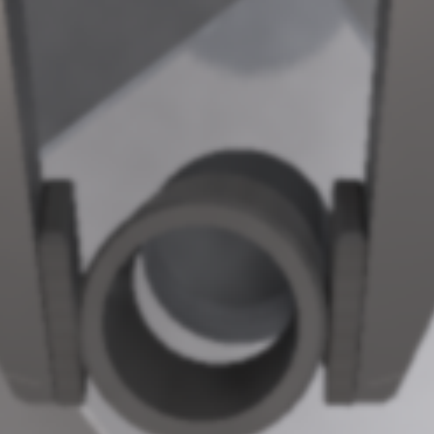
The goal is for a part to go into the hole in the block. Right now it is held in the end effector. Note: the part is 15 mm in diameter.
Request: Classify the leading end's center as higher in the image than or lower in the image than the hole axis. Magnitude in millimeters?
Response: lower, 0.9 mm

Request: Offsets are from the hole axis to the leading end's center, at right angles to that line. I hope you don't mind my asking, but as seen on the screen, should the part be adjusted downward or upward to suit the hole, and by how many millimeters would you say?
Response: Upward, 0.9 mm

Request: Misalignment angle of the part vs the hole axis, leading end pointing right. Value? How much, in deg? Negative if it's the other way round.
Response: 2

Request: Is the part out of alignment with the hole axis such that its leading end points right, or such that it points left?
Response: right
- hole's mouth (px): (238, 248)
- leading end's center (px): (217, 280)
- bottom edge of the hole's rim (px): (238, 345)
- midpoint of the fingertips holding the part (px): (205, 378)
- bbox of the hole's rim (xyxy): [140, 148, 336, 345]
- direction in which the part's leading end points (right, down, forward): [0.04, -0.26, 0.96]
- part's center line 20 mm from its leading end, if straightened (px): (214, 325)
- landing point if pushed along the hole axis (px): (218, 260)
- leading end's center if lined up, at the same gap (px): (239, 267)
